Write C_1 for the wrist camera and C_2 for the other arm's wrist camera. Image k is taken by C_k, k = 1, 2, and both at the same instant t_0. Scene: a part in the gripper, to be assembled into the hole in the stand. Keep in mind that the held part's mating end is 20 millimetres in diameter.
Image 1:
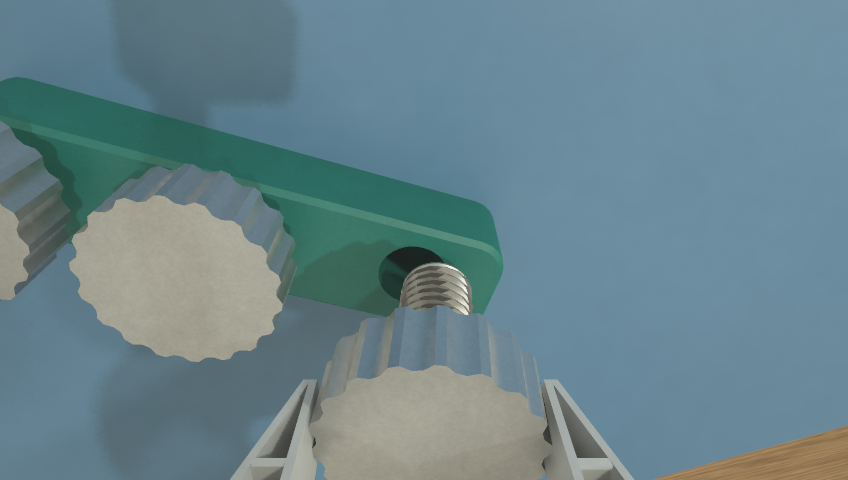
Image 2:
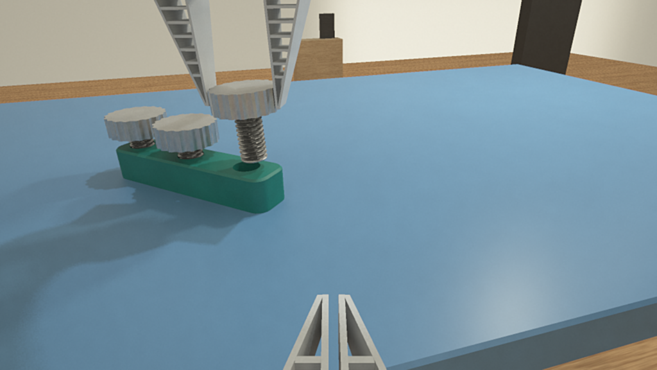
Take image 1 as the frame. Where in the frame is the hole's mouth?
x=413, y=275
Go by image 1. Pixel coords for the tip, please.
x=436, y=289
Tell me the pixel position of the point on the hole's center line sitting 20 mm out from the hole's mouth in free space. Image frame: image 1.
x=411, y=320
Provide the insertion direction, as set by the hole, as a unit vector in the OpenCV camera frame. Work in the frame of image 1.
[0.00, -0.53, 0.85]
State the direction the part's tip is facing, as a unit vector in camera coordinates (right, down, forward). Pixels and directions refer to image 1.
[0.05, -0.53, 0.84]
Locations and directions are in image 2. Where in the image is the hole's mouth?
x=246, y=166
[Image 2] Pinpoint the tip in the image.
x=254, y=158
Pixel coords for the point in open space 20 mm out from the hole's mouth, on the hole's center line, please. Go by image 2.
x=243, y=140
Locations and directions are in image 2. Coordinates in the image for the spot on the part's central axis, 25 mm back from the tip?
x=249, y=125
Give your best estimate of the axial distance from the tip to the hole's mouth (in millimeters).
6.5
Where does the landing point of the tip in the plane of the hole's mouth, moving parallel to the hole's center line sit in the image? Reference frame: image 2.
x=255, y=166
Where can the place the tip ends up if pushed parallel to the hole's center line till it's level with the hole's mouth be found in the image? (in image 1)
x=436, y=275
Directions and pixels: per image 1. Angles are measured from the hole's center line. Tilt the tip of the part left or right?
Left
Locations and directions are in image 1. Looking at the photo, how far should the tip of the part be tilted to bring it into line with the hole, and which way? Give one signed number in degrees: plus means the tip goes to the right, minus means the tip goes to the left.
-2.8°
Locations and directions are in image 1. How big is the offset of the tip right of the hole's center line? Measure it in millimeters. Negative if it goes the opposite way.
6.8
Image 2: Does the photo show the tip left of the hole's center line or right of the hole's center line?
right
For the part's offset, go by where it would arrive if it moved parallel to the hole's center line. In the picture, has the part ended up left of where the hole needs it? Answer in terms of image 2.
No
